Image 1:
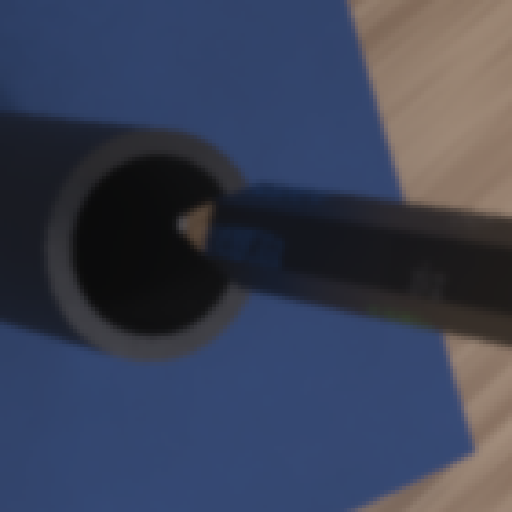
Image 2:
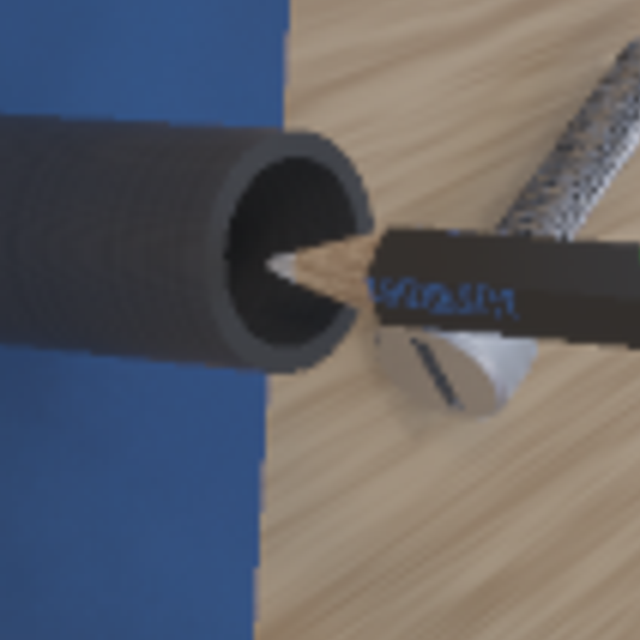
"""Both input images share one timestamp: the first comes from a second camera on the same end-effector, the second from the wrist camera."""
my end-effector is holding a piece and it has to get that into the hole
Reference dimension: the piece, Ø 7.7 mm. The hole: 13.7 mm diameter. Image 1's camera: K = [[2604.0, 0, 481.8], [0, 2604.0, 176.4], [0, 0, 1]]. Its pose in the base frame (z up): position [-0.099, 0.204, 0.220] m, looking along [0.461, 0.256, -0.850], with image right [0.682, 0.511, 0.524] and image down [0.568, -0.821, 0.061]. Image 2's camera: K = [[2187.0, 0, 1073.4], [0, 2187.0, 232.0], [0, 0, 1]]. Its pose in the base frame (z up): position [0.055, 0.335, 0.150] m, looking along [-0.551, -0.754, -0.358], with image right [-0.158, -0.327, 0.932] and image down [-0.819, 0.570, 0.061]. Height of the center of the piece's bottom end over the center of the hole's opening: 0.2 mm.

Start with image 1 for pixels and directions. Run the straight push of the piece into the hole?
Yes. It's lined up and straight, so push it straight in.
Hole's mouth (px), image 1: (156, 245)
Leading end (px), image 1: (183, 223)
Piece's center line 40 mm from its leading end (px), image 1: (458, 272)
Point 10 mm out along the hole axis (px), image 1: (215, 257)
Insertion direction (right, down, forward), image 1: [-0.52, -0.06, 0.85]
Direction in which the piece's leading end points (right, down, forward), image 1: [-0.52, -0.06, 0.85]
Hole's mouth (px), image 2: (294, 252)
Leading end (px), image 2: (271, 264)
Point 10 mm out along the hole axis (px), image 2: (409, 261)
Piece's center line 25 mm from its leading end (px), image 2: (573, 289)
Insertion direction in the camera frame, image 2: [-0.93, -0.06, 0.36]
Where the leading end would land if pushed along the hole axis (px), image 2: (269, 264)
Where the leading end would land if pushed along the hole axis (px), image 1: (182, 223)
